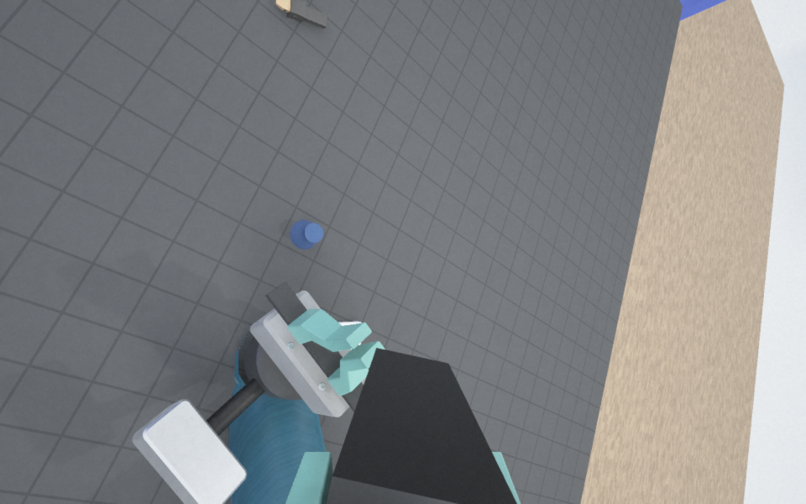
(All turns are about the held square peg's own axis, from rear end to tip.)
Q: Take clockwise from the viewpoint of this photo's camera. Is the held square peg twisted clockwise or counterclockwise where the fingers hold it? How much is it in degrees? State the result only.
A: clockwise, 12.1°
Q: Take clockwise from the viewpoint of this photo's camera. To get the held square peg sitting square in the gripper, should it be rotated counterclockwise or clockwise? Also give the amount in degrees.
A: counterclockwise, 12.1°
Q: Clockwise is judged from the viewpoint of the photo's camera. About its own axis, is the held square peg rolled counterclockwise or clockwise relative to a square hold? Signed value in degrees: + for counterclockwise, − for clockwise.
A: -12.1
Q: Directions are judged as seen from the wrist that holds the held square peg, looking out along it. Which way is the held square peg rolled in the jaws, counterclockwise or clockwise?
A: clockwise
